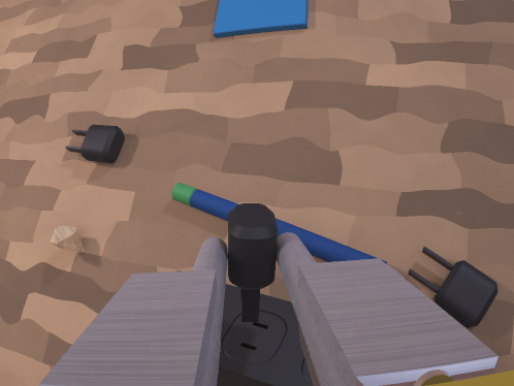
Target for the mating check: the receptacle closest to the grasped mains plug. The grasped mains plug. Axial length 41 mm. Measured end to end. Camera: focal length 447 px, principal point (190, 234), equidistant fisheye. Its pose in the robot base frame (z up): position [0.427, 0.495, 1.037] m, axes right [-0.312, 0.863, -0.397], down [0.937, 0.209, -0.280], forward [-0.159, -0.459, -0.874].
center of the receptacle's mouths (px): (254, 335)
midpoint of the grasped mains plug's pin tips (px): (249, 310)
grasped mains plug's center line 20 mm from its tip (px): (250, 267)
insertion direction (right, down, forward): [0.12, 0.80, 0.59]
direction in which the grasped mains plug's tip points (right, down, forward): [0.04, 0.88, 0.48]
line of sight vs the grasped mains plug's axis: 52°
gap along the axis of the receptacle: 19.3 mm
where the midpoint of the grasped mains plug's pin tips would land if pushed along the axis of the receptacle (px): (250, 342)
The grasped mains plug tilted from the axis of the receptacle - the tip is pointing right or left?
left
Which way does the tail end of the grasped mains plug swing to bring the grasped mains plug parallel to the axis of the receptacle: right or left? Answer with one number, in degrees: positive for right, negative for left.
-4
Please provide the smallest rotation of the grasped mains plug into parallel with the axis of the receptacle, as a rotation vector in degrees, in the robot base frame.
[0, 9, 0]
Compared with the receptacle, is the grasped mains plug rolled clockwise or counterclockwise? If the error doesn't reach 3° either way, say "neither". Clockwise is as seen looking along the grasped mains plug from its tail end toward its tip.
counterclockwise
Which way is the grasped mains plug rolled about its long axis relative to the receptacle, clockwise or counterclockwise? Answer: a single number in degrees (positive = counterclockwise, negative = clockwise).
26
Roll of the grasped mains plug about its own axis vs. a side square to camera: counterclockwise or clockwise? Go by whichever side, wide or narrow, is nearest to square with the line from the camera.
counterclockwise
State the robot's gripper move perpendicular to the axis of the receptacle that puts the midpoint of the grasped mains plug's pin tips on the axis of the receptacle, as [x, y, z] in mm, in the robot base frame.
[-3.1, 0.1, -2.5]
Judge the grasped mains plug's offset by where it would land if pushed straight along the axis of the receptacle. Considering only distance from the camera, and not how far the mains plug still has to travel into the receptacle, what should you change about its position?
Move it farther from the camera
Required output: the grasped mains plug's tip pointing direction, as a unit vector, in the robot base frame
[0.73, 0.00, -0.68]
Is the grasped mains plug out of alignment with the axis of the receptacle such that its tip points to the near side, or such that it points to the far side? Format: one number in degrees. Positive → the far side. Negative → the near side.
-8
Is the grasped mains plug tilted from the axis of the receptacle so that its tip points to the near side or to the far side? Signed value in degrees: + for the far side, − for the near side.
-8
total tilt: 9°
